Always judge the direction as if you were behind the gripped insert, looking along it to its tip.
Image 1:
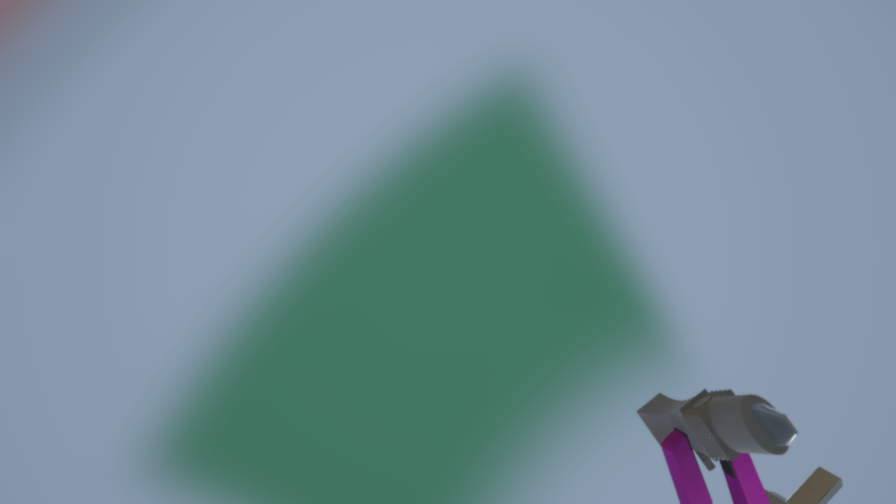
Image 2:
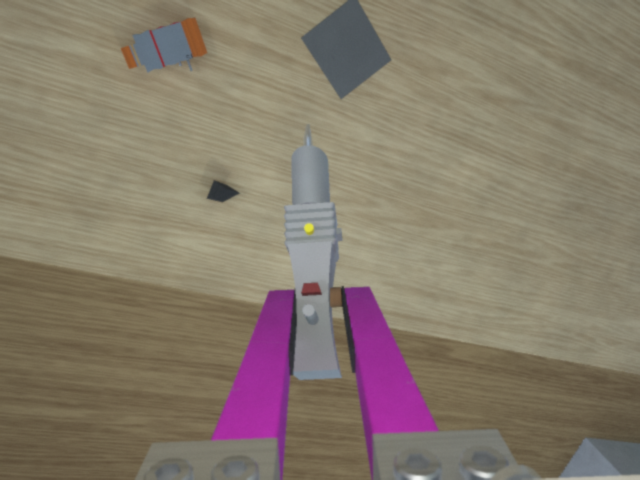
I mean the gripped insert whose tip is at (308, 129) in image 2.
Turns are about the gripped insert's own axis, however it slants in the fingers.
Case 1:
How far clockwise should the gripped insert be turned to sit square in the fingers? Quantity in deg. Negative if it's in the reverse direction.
4

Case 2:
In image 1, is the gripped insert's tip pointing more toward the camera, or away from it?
toward
